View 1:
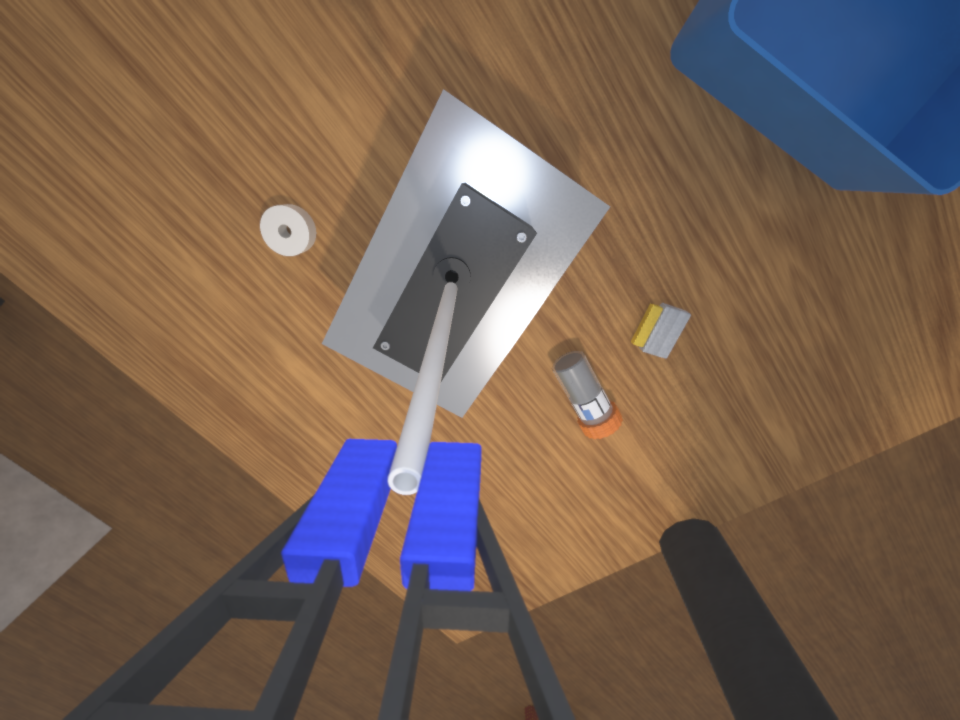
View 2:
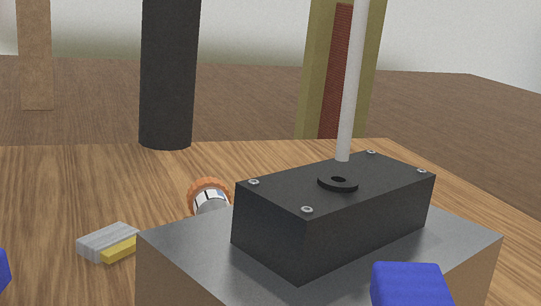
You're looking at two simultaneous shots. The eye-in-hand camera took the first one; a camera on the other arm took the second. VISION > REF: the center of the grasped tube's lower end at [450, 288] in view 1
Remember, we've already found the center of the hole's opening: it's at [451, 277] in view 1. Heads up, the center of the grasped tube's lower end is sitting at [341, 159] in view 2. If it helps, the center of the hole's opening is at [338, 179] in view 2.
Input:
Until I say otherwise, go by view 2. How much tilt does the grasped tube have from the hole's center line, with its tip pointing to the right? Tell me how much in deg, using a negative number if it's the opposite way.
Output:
2
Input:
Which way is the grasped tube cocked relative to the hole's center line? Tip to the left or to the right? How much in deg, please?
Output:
2° right
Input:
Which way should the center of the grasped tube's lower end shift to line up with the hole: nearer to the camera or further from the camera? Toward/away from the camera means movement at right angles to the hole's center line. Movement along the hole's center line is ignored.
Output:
Nearer
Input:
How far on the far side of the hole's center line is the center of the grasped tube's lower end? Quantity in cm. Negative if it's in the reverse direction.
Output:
0.4
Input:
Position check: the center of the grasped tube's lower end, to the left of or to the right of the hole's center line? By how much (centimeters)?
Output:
0.0 cm
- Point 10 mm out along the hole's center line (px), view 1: [449, 281]
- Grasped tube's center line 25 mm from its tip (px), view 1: [447, 303]
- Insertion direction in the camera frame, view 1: [0.03, -0.42, 0.91]
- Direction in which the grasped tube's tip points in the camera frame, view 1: [0.00, -0.42, 0.91]
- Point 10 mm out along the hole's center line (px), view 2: [341, 158]
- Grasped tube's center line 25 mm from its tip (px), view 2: [348, 105]
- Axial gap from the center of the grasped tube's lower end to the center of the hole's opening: 0.8 cm
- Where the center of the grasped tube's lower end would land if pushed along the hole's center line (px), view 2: [338, 176]
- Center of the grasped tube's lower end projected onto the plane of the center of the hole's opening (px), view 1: [452, 284]
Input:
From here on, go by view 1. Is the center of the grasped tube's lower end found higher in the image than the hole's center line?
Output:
No
